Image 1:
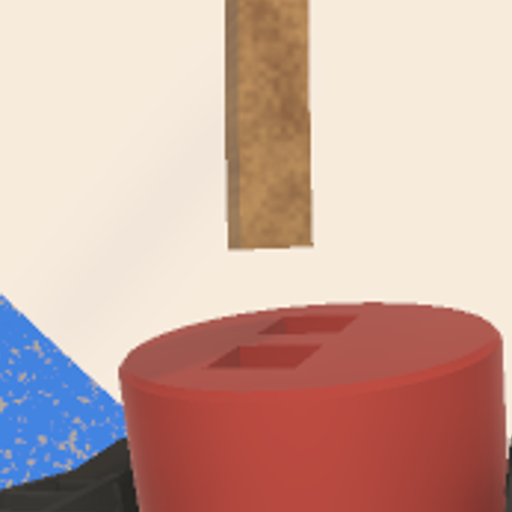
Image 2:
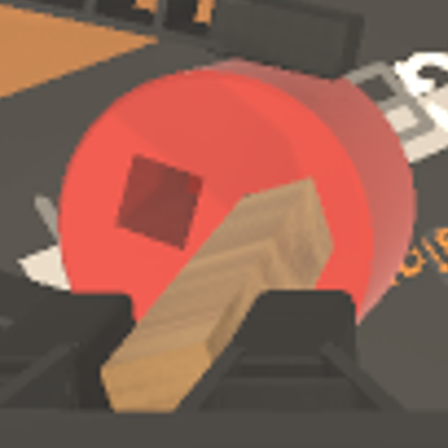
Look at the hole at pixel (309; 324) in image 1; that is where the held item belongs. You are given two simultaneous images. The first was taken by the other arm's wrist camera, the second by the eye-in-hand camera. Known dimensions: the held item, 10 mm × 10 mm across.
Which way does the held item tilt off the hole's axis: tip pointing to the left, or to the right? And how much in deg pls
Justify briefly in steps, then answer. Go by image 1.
Tip at [269, 248]
30 mm back along its center line: [266, 35]
If it were straight, that would be at [255, 32]
The difference has a component of 9.6 px to the right
At about 7.18 px/mm, that's 9.6 / 7.18 = 1.3 mm
Its rear end leans asin(1.3 / 30) = 2° that way, so its tip points to the left
Answer: 2 deg left
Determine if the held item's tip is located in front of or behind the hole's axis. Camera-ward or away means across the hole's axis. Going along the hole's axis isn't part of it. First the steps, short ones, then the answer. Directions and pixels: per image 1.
Image 1: tip at [269, 248], hole at [309, 324]
Image 2: tip at [288, 221], hole at [269, 241]
Let g be the gap along the axis, d the offset away from image 1's camera, and s the offset to the right in image 1
s ≈ -4.7 mm
In image 1 it looks 11.0 mm out along the axis: 0.98 g + 0.2 d = 11.0
In image 2 it looks -3.7 mm out along the axis: 0.33 g - 0.79 d + 0.51 s = -3.7
Solving: g = 10.0 mm, d = 5.8 mm
Answer: behind
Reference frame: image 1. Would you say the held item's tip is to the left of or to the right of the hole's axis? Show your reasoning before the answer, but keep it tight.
Tip at [269, 248], hole at [309, 324]
Gap along the axis ≈ 10.0 mm
Pushed straight in, it lands at [275, 319]
Its miss has a component of 33.6 px to the left
Scale that way ≈ 7.19 px/mm
Offset = 33.6 / 7.19 = 4.7 mm
Answer: left
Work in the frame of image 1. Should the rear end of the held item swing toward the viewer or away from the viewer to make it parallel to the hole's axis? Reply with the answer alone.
toward
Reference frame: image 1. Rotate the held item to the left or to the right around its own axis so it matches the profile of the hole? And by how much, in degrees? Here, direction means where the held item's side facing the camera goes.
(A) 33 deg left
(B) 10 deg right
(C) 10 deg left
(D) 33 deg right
A
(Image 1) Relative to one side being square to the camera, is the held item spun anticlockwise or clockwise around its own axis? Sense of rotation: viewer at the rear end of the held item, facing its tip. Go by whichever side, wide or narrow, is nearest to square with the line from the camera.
anticlockwise
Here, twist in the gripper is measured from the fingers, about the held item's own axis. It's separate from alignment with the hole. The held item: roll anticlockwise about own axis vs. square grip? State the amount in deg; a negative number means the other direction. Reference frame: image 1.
+15
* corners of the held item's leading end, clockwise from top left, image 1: [228, 250], [295, 247], [313, 246], [241, 249]
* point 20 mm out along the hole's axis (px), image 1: [298, 176]
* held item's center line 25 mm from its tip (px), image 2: [259, 267]
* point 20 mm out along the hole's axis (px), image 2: [227, 270]
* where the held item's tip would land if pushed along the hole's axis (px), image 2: [306, 209]
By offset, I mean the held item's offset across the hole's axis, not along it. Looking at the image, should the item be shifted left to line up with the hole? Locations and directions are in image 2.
Yes
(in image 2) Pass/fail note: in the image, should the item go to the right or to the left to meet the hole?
To the left
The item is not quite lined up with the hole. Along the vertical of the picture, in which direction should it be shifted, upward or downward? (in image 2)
Downward
